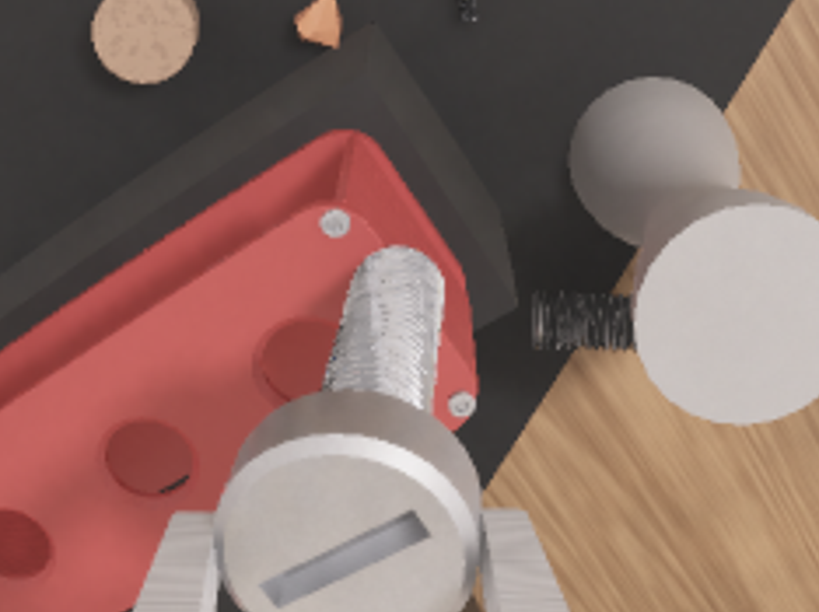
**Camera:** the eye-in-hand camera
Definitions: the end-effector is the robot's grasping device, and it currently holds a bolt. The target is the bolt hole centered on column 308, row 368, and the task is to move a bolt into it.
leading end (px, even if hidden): (398, 287)
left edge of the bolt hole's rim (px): (260, 363)
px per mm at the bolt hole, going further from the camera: 4.1
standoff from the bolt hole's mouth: 0.7 mm
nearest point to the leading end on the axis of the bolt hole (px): (307, 369)
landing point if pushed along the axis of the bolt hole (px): (398, 286)

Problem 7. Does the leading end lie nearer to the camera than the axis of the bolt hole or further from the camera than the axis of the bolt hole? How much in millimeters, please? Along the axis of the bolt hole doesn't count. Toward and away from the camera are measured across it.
nearer, 21.8 mm

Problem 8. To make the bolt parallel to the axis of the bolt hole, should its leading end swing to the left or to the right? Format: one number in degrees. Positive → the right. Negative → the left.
-4

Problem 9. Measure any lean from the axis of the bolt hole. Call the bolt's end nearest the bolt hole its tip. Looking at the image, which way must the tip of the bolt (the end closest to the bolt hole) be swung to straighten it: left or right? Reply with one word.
left
